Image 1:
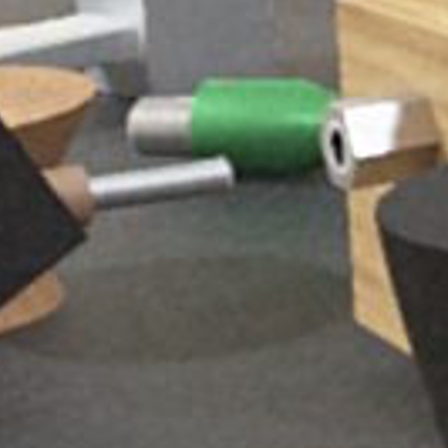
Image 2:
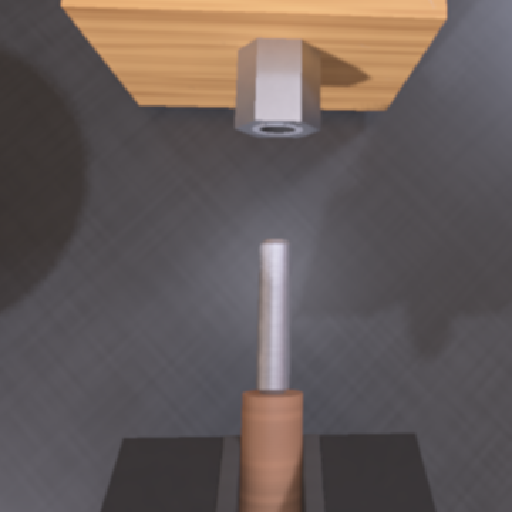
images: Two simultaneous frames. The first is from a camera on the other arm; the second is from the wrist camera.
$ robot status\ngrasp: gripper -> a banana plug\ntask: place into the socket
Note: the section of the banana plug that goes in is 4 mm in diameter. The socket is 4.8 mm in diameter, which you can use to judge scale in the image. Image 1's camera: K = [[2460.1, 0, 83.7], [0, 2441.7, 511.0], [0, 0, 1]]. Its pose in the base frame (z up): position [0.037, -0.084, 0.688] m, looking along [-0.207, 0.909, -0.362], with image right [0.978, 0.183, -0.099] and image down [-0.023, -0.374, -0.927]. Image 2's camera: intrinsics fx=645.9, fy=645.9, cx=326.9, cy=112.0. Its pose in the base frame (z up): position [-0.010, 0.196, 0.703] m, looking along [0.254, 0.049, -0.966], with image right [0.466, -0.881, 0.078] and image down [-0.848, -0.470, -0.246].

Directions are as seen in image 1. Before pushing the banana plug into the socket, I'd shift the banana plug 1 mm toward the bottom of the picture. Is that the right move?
Not yet. That move goes the wrong way. Shift the banana plug 1 mm toward the top of the picture. Then push it straight in.
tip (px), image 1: [228, 175]
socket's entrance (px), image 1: [338, 147]
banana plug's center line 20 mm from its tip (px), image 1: [66, 198]
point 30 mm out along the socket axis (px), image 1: [99, 187]
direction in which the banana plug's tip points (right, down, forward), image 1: [0.95, -0.17, 0.25]
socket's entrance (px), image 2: [277, 129]
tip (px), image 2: [275, 239]
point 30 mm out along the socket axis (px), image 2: [272, 374]
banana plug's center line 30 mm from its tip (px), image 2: [270, 506]
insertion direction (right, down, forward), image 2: [0.00, -0.97, 0.25]
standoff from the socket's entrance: 14 mm
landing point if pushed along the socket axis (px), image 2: [278, 131]
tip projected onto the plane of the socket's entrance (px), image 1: [339, 156]

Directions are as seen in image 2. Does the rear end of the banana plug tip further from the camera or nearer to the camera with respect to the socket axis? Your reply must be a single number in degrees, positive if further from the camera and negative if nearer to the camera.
-1

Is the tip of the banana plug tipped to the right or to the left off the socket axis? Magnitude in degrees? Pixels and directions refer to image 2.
0 deg
